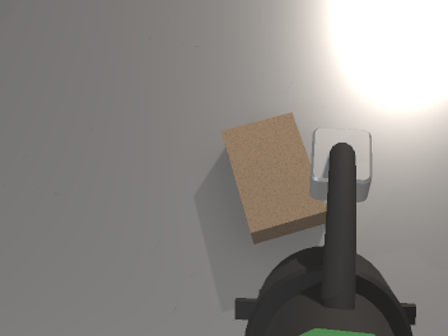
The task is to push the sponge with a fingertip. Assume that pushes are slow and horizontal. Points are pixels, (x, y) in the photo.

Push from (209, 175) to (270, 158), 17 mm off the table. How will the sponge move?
It slides, and turns clockwise by about 20° (seen from above).

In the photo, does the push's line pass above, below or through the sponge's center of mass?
Above it

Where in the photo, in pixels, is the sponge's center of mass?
(273, 176)
